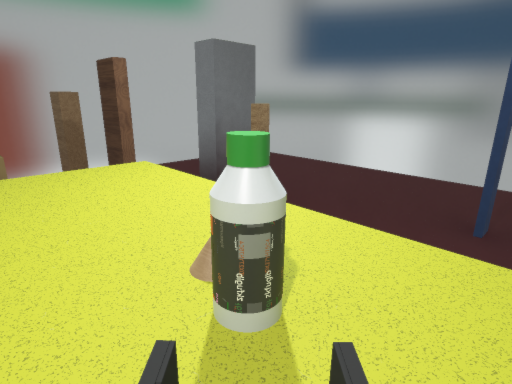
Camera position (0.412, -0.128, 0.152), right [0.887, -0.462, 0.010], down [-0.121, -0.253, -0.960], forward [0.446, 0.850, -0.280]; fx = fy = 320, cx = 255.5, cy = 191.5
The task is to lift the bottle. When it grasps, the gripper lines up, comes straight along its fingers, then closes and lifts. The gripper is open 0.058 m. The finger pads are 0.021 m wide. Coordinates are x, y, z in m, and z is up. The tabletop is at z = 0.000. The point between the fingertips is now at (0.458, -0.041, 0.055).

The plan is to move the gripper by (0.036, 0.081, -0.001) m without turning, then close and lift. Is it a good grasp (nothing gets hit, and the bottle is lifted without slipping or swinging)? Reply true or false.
false
